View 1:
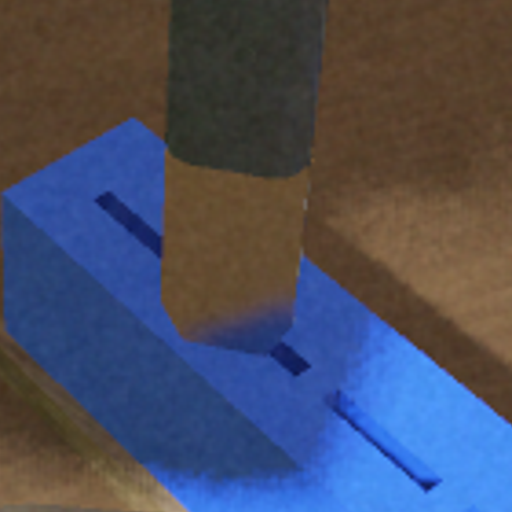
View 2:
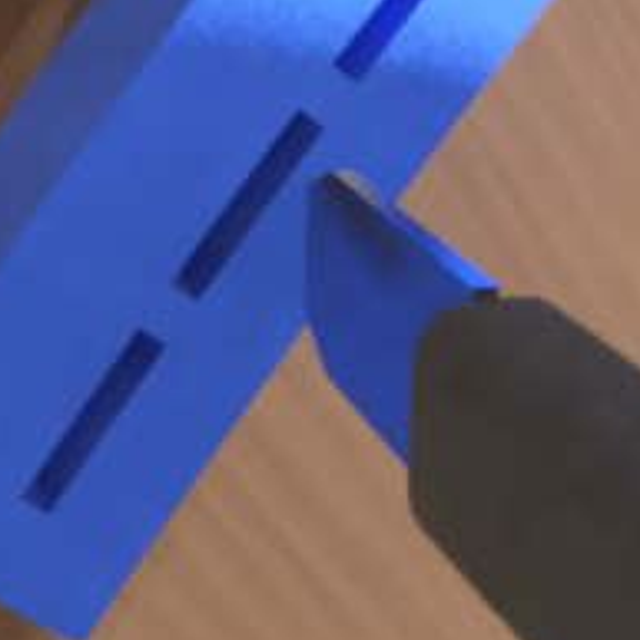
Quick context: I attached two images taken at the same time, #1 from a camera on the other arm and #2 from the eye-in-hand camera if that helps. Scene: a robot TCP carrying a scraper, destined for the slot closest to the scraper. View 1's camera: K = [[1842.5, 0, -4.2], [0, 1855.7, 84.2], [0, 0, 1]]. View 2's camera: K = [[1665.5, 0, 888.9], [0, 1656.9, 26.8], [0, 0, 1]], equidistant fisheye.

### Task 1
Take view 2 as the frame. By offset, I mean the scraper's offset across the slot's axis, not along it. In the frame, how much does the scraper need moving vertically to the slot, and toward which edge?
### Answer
4.2 mm, toward the top edge

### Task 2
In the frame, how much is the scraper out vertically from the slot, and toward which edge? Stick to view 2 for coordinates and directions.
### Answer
4.2 mm, toward the bottom edge

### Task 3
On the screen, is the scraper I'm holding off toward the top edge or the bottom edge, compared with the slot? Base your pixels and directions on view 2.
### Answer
bottom

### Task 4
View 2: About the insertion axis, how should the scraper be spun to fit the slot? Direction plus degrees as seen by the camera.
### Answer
CW 36.3°

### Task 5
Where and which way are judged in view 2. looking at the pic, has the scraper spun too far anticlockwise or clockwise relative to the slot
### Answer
anticlockwise

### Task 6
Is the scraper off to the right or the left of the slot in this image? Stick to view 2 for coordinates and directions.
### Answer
The right
